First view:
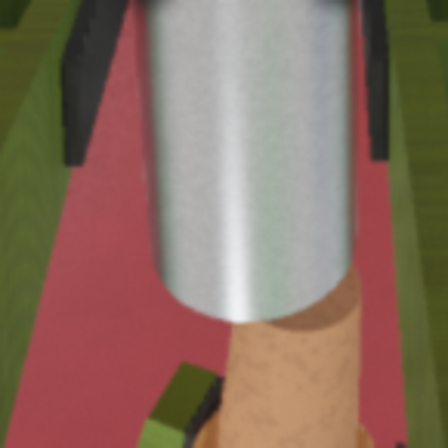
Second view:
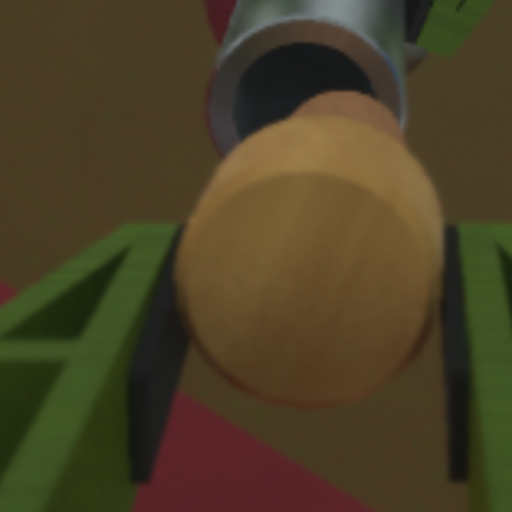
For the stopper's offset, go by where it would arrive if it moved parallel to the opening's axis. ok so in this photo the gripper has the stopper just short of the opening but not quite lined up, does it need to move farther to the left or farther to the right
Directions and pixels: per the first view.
farther to the left
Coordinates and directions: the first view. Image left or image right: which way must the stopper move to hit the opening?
Image left
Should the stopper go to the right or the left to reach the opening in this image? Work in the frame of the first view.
The left
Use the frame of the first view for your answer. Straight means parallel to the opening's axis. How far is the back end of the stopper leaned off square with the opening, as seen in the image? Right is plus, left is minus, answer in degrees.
-4°
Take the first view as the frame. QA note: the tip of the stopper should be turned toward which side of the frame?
Left
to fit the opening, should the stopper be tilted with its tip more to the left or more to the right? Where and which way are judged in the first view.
left
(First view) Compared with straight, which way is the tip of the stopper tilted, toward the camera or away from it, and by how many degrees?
Away from the camera, 5°
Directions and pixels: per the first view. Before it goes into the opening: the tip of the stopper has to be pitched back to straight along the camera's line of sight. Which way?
Toward the lens
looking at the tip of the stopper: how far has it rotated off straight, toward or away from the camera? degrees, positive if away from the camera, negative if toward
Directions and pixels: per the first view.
+5°
